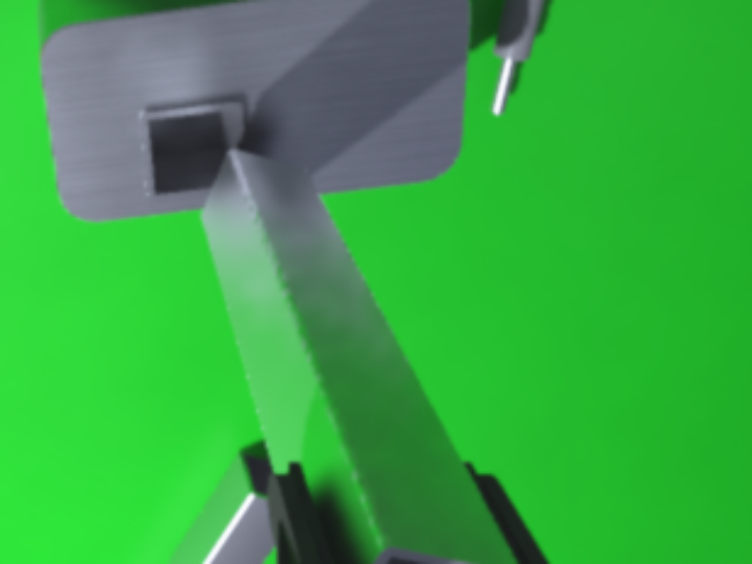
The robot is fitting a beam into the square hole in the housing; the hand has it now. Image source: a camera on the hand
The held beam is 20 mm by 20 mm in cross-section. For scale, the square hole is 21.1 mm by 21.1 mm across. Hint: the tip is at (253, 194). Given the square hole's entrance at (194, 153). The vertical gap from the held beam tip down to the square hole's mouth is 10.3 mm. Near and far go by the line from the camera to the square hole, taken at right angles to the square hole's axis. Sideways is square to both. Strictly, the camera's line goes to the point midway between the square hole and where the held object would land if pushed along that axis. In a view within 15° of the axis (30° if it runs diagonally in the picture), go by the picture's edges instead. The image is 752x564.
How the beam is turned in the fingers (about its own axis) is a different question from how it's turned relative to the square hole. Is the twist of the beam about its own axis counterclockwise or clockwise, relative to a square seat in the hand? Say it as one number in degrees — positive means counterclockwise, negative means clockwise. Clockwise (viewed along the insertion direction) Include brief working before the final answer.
Across its tip, its midline runs from (213, 184) to (292, 204)
Square in the fingers, that would run from (211, 194) to (295, 194)
So it's rolled about 16° clockwise
So: -16
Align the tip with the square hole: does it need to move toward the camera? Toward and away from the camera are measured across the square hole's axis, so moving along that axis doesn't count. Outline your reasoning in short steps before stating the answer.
Tip at (253, 194), square hole at (194, 153)
Gap along the axis ≈ 10.3 mm
Pushed straight in, it lands at (244, 173)
Its miss has a component of 37.3 px away from the camera
Scale that way ≈ 3.52 px/mm
Offset = 37.3 / 3.52 = 10.6 mm
So: yes
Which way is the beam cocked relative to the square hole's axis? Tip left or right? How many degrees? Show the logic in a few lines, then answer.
Tip at (253, 194)
50 mm back along its center line: (307, 329)
If it were straight, that would be at (313, 328)
The difference has a component of 5.6 px left
At about 5.43 px/mm, that's 5.6 / 5.43 = 1.0 mm
Its rear end leans asin(1.0 / 50) = 1° that way, so its tip points right
So: right, 1 degree
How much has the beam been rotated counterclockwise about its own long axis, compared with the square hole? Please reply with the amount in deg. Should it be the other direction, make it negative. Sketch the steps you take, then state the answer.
Across its tip, its midline runs from (213, 184) to (292, 204)
Matched to the square hole, that would run from (211, 199) to (295, 189)
So it's rolled about 24° clockwise
So: -24
